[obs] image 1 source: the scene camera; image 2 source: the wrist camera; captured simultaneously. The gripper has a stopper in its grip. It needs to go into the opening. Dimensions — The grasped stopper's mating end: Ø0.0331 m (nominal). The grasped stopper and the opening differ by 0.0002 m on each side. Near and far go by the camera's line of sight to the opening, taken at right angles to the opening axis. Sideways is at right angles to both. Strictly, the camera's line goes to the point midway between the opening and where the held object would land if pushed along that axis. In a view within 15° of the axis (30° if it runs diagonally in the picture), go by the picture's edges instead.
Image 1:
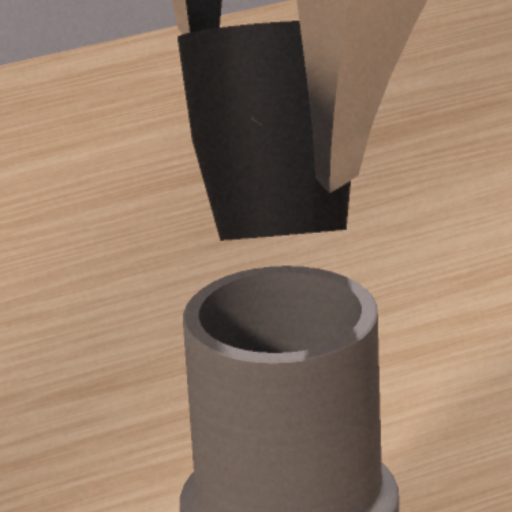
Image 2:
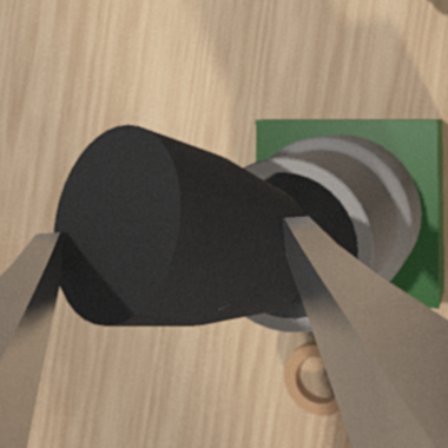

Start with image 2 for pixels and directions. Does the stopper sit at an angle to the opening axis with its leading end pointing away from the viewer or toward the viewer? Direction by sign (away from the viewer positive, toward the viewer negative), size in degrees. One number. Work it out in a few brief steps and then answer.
Leading end at [262, 249]
30 mm back along its center line: [156, 230]
If it were straight, that would be at [213, 277]
The difference has a component of 34.3 px away from the viewer
At about 5.12 px/mm, that's 34.3 / 5.12 = 6.7 mm
Its tail end leans asin(6.7 / 30) = 13° that way, so its leading end points toward the viewer
Answer: -13

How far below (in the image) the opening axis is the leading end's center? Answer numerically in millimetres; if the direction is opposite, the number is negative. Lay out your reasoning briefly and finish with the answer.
Leading end at [262, 249], opening at [283, 245]
Gap along the axis ≈ 17.0 mm
Pushed straight in, it lands at [283, 237]
Its miss has a component of 6.5 px toward the top of the picture
Scale that way ≈ 4.5 px/mm
Offset = 6.5 / 4.5 = 1.4 mm
Answer: -1.4

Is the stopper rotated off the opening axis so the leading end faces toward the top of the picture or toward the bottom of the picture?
down
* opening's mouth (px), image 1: [280, 311]
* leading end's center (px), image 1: [283, 235]
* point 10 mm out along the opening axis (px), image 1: [278, 268]
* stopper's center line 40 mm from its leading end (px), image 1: [265, 34]
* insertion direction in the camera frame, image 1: [0.01, 0.84, 0.54]
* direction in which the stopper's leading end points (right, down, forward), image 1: [0.09, 0.99, 0.09]
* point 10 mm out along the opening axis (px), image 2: [272, 252]
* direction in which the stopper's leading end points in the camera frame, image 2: [0.74, 0.25, 0.63]
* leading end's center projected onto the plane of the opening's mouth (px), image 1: [286, 308]

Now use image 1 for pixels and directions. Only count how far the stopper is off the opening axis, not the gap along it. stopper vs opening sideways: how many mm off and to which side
1.4 mm, right
